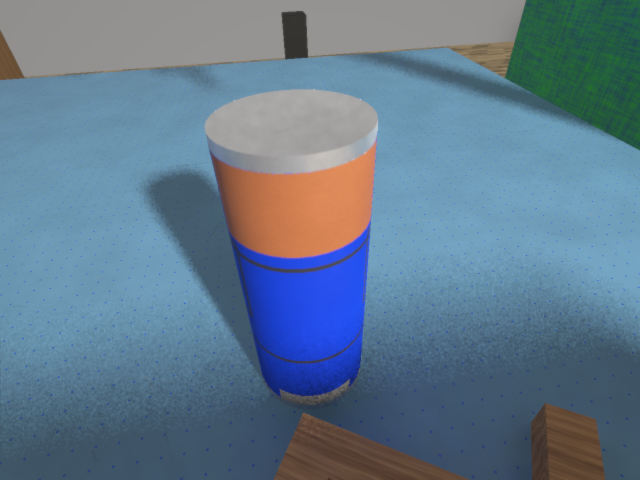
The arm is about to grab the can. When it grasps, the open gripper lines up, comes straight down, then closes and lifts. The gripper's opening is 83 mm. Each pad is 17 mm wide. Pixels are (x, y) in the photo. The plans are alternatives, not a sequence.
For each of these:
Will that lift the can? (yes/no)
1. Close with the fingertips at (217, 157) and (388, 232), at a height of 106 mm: yes
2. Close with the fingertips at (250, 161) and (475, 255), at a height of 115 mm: no
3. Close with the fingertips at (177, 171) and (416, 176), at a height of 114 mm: yes
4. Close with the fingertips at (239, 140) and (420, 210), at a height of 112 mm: yes
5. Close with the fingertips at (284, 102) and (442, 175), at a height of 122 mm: no
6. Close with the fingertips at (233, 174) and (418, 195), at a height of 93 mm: no
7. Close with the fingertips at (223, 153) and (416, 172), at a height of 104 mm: no
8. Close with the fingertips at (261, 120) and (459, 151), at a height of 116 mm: no
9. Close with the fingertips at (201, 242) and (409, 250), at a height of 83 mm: yes
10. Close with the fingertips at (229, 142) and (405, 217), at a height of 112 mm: yes
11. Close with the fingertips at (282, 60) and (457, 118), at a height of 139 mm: no
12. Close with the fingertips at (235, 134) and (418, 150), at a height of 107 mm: no
